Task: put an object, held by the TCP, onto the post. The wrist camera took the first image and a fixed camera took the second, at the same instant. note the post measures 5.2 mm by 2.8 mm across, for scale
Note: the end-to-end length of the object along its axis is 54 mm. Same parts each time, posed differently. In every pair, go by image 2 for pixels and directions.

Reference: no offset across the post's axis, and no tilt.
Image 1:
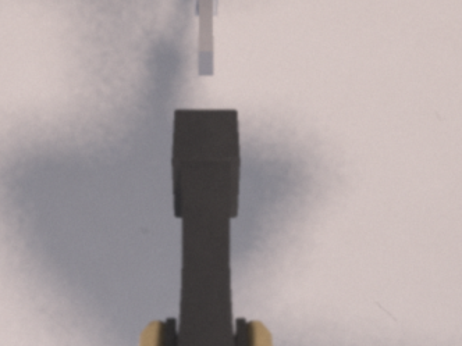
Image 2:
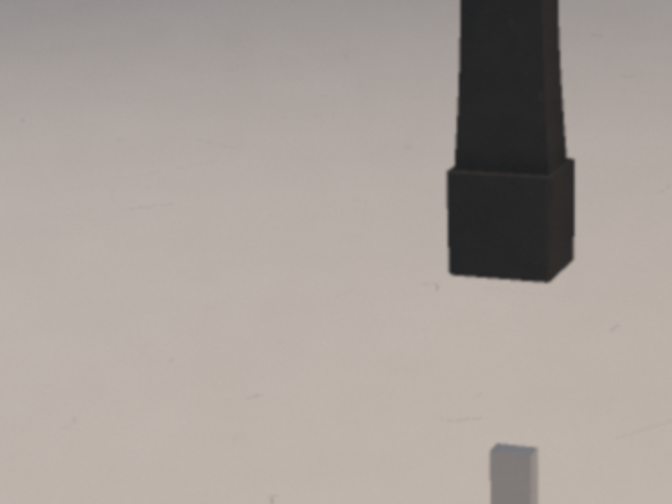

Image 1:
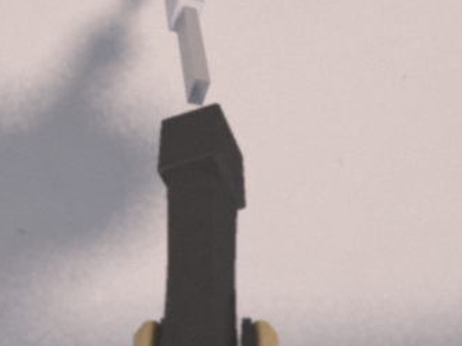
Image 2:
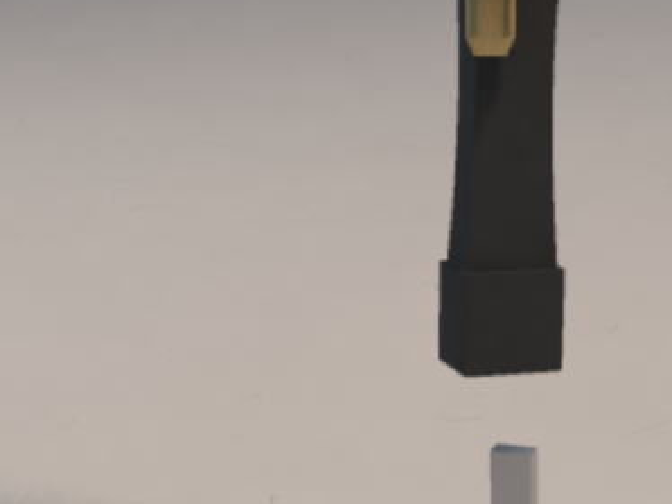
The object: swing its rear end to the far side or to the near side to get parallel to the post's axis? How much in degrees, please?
near side, 6°
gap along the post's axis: 1.1 cm

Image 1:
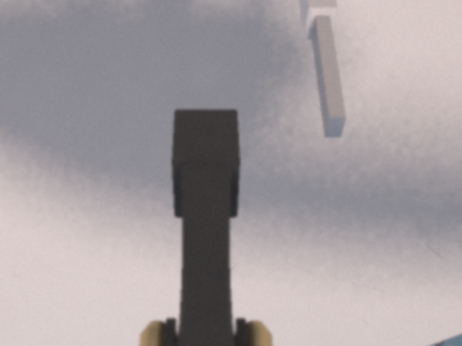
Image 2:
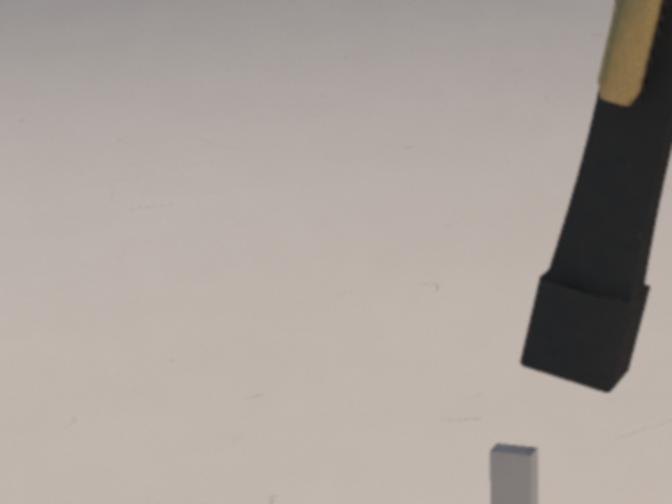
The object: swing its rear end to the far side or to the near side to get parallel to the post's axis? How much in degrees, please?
far side, 3°
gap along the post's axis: 0.3 cm

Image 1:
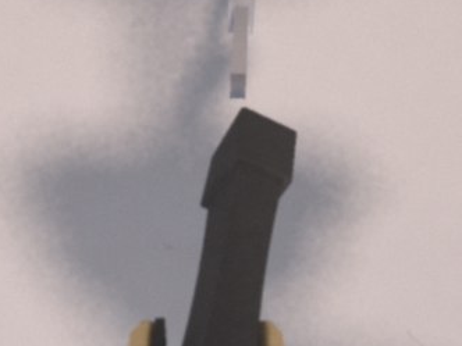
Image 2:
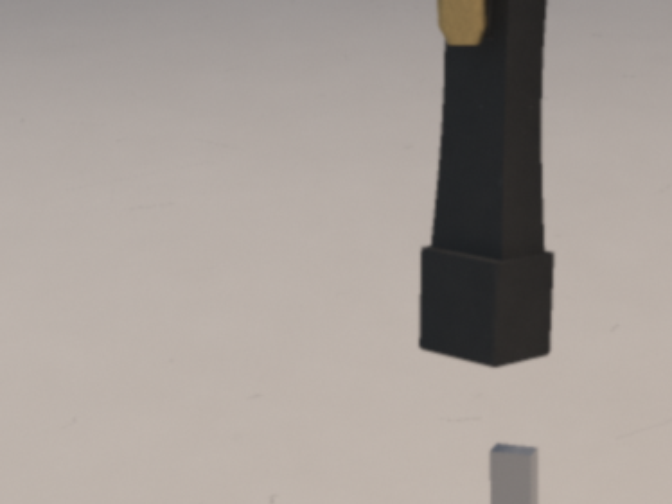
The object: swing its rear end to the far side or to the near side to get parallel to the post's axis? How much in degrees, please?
near side, 5°
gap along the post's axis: 1.3 cm

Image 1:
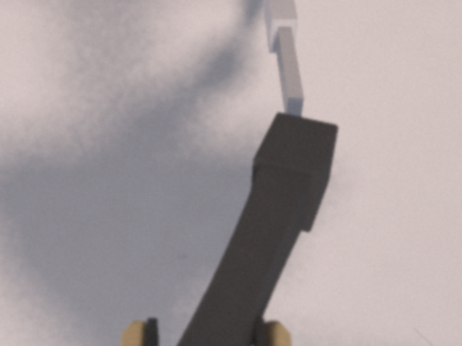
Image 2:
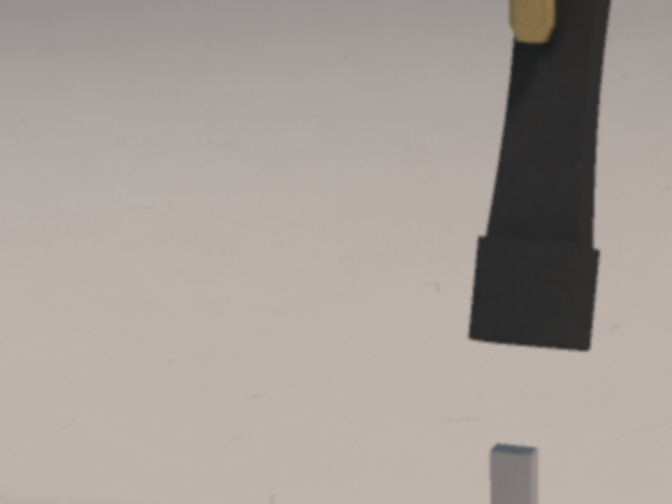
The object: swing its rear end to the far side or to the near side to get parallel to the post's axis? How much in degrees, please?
near side, 20°
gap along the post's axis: 1.3 cm

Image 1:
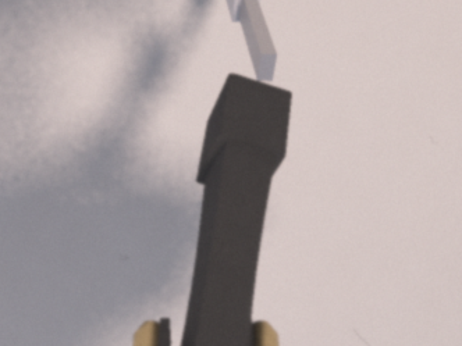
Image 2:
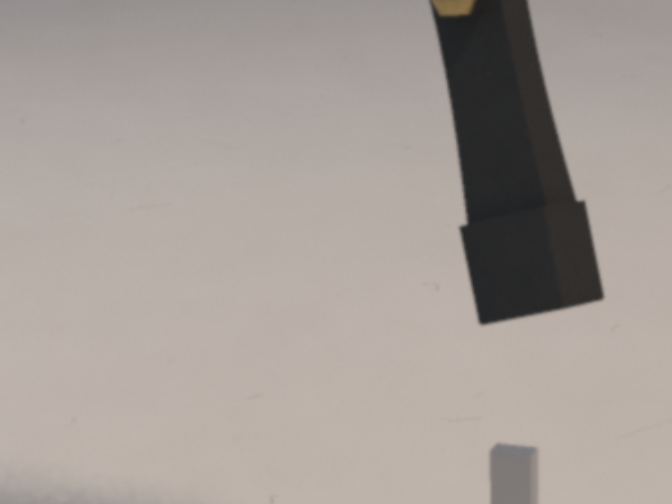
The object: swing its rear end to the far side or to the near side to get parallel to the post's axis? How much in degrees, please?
near side, 17°
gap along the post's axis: 1.6 cm
